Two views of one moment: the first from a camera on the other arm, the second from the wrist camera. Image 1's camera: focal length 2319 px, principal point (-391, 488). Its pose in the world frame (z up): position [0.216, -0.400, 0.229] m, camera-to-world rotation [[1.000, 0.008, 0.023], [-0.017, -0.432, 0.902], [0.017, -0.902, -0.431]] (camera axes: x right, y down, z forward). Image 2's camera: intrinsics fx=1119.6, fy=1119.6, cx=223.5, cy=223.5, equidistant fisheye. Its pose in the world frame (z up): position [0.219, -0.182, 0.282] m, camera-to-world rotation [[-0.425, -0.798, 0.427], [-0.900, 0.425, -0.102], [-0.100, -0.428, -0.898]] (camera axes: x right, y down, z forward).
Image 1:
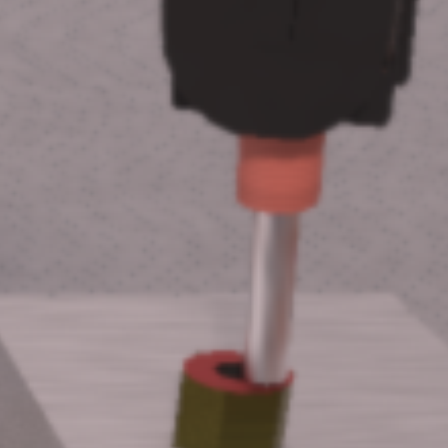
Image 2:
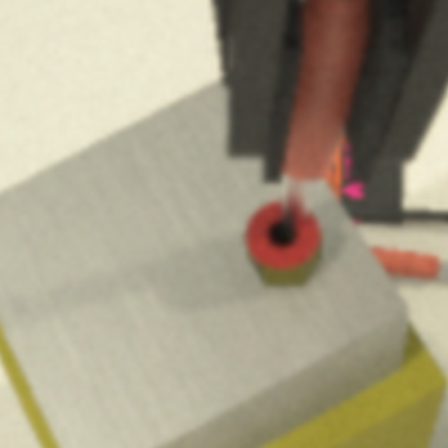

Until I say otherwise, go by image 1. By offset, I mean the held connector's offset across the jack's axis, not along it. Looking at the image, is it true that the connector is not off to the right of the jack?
No
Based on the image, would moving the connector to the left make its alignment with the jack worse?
No
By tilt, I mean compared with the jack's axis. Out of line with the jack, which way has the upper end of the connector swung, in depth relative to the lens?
Toward the lens
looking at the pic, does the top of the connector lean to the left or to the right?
left
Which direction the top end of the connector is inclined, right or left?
It is inclined to the left.
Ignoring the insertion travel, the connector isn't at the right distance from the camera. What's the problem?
It's too close to the camera.
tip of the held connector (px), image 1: (264, 379)
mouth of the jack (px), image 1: (238, 371)
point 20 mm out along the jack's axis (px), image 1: (268, 162)
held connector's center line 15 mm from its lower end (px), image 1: (275, 228)
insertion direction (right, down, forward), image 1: [-0.02, 0.90, 0.43]
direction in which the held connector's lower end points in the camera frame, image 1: [0.08, 0.86, 0.51]
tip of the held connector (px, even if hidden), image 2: (293, 214)
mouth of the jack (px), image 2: (282, 233)
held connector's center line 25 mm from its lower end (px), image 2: (311, 127)
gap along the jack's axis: 0 mm
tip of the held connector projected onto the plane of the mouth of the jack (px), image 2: (293, 215)
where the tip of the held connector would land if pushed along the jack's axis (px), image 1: (264, 382)
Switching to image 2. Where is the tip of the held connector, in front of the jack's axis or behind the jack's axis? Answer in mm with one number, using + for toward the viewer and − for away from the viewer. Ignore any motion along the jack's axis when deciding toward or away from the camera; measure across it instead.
-2
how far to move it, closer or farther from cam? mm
closer, 2 mm
